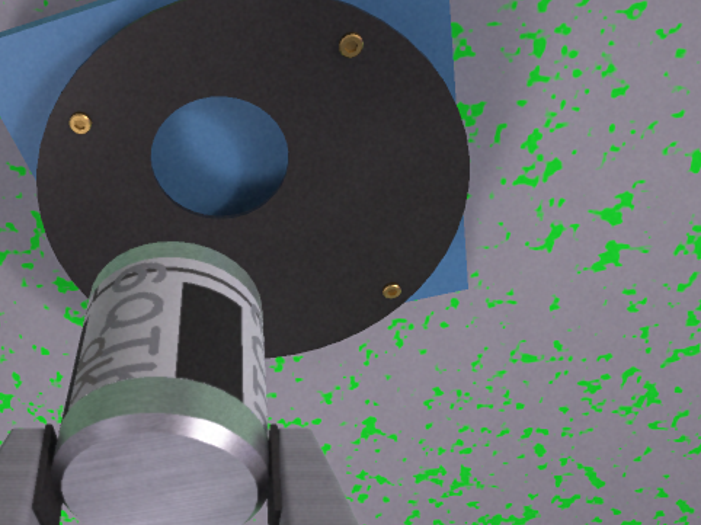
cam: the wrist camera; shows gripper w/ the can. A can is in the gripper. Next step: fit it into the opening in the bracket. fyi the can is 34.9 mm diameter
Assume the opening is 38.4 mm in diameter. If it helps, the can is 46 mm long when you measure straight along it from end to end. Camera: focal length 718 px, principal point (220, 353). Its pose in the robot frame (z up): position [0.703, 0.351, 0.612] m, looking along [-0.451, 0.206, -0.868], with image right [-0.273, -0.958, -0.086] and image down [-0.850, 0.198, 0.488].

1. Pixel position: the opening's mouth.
(219, 162)
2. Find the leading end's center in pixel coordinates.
(176, 306)
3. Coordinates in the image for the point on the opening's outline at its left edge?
(150, 159)
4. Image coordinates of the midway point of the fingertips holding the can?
(164, 445)
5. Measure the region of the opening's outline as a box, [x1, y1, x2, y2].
[150, 97, 288, 218]
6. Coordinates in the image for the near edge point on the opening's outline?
(222, 96)
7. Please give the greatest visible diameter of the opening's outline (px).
138 px
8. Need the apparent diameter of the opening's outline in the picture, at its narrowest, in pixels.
122 px
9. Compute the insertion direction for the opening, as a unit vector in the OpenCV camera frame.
[0.00, -0.72, 0.69]
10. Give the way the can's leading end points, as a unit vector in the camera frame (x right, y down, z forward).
[0.01, -0.69, 0.72]
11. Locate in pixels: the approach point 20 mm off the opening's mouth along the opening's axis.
(219, 203)
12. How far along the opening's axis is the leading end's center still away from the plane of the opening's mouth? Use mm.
68.3 mm
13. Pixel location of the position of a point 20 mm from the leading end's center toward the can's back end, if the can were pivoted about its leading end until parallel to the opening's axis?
(171, 379)
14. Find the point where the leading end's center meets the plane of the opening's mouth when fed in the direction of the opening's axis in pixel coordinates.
(187, 135)
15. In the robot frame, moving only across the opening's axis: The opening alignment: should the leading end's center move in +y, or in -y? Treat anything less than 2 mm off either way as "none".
-y
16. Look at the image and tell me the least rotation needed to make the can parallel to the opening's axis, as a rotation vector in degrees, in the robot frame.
[0, -2, 0]
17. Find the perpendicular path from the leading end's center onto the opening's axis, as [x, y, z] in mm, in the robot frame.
[-9.7, -6.2, -3.0]
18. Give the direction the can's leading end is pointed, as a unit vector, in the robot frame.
[0.26, 0.00, -0.97]
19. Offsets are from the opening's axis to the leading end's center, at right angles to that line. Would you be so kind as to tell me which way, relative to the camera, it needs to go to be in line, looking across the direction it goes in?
Away from the camera
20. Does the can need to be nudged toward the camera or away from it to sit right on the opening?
Away from it
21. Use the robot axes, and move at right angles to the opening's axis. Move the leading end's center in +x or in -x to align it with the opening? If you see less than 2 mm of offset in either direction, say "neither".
-x
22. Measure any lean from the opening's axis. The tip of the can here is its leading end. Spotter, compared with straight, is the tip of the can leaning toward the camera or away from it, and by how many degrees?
Away from the camera, 2°
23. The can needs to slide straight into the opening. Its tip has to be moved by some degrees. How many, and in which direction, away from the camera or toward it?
2 degrees, toward the camera.
